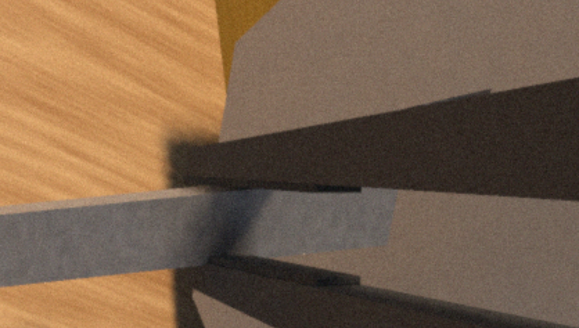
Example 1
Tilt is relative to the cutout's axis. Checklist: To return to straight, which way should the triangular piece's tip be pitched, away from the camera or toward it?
The tip should be pitched 28.2° away from the camera.

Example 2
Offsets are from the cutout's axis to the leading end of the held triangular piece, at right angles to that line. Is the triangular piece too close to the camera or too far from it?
Too close

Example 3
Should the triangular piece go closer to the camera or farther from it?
Farther

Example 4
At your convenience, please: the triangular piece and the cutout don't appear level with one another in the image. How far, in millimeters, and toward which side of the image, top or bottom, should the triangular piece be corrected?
Toward the top, 9.3 mm

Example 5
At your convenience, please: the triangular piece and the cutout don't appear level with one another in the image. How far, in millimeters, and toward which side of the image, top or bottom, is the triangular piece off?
Toward the bottom, 9.3 mm

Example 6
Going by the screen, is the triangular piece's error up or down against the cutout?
The error is down on the screen.

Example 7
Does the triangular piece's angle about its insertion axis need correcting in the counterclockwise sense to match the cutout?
Yes.

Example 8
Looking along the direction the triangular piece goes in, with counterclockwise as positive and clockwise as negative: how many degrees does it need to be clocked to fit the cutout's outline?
10.0°

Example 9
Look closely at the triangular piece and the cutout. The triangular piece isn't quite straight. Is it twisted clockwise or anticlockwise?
clockwise

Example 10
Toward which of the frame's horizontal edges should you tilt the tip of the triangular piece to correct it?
Toward the bottom edge

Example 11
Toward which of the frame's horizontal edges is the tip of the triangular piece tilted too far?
Toward the top edge
